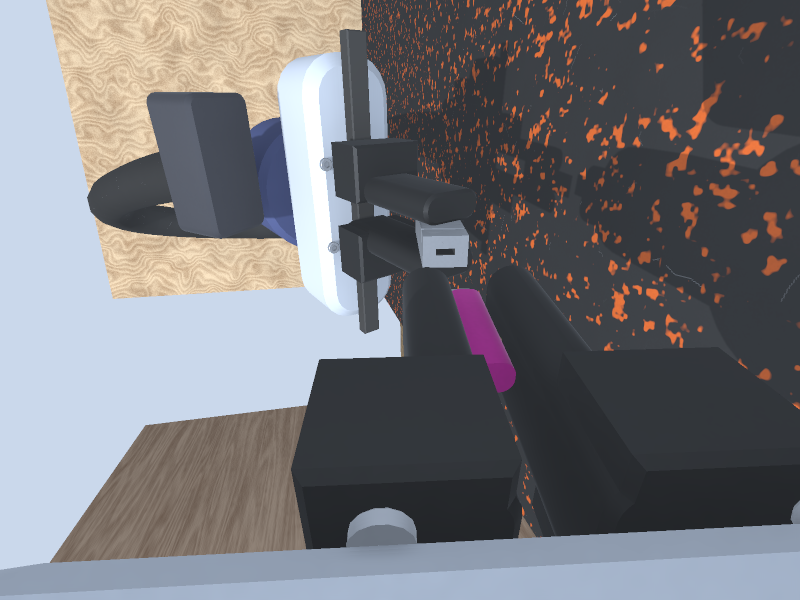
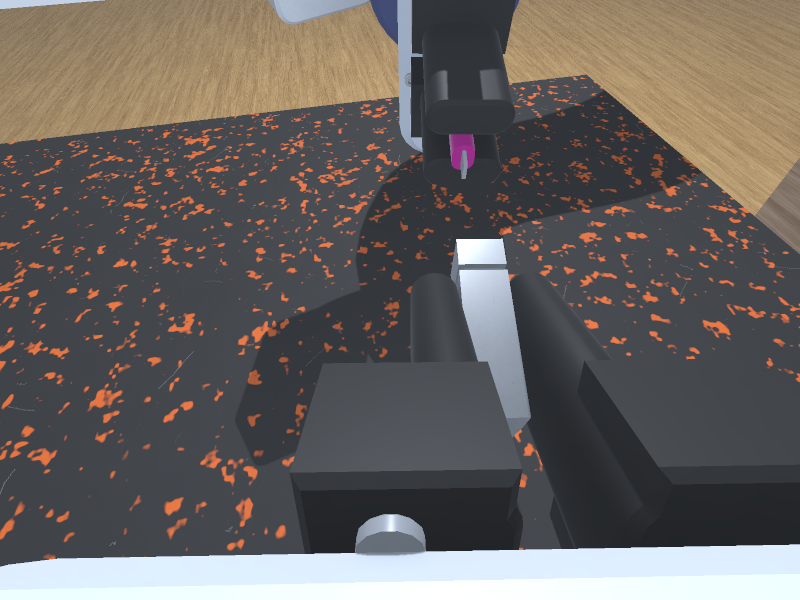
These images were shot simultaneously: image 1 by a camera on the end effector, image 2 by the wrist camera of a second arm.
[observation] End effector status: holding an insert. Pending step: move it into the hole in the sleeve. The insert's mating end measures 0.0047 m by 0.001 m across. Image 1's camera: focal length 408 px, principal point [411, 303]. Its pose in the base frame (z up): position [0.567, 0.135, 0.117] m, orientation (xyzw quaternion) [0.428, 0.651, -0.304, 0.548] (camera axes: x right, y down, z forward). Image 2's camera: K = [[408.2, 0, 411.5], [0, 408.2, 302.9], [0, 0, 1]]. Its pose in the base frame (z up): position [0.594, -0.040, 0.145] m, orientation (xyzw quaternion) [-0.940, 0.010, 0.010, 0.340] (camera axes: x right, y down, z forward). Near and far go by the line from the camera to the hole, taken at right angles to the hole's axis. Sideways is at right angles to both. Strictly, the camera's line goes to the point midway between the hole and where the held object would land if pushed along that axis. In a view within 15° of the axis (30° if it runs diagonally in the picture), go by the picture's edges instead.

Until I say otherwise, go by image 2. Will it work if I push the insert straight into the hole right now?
Yes. It's lined up and straight, so guide it straight in.

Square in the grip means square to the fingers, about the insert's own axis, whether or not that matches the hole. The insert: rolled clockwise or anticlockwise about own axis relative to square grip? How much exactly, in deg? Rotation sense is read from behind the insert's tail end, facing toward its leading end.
0°
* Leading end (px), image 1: [459, 290]
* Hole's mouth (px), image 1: [445, 252]
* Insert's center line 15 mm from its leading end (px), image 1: [471, 322]
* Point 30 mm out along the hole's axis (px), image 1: [461, 296]
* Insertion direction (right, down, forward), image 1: [-0.05, -0.45, 0.89]
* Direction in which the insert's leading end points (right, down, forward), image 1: [-0.05, -0.46, 0.89]
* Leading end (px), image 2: [464, 172]
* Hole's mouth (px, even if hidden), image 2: [475, 257]
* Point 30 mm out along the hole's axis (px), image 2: [464, 164]
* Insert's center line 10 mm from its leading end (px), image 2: [461, 146]
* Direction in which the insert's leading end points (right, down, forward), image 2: [0.01, 0.87, -0.50]
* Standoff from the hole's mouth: 27 mm
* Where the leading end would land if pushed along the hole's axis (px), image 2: [474, 257]
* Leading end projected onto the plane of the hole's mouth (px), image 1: [445, 251]

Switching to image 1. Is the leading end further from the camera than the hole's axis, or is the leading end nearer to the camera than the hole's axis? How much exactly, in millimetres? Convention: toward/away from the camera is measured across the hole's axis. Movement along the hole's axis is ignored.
0 mm
